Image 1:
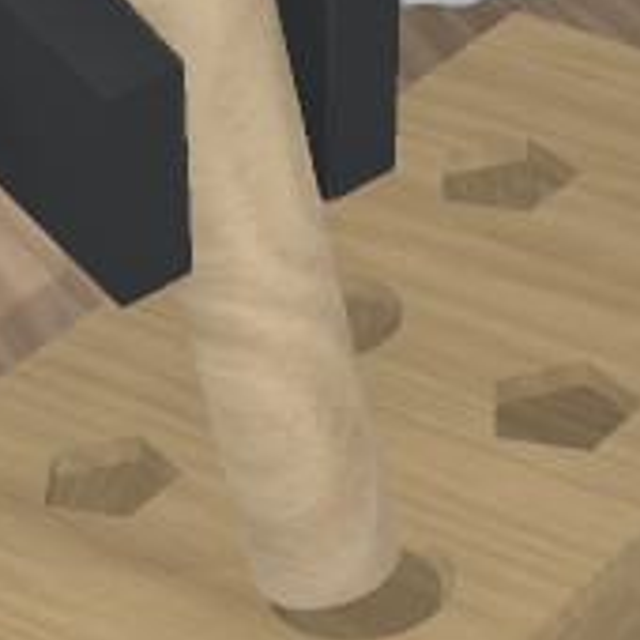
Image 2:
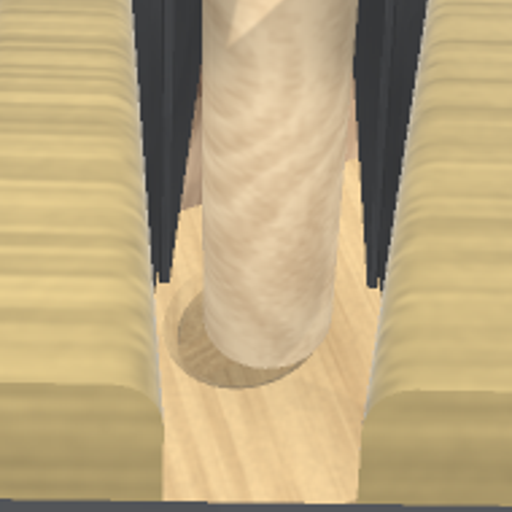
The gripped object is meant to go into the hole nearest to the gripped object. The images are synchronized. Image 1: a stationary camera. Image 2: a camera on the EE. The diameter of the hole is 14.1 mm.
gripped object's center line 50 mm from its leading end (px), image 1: [208, 78]
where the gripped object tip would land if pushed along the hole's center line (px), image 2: [268, 328]
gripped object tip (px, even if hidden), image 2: [267, 317]
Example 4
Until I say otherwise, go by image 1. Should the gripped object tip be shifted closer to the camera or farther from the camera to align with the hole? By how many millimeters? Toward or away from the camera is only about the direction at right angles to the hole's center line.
farther, 0.2 mm
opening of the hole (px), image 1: [360, 580]
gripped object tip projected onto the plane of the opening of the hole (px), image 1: [328, 585]
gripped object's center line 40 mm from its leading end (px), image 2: [278, 35]
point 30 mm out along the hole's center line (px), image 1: [339, 294]
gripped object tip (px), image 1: [327, 570]
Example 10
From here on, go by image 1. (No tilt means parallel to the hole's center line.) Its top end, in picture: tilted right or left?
left
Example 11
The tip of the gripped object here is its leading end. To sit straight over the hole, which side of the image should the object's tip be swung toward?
Left
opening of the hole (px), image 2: [244, 319]
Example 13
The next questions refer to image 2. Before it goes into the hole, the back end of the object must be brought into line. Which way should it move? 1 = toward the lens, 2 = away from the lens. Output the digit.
2
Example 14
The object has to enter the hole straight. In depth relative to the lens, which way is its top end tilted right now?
Toward the lens
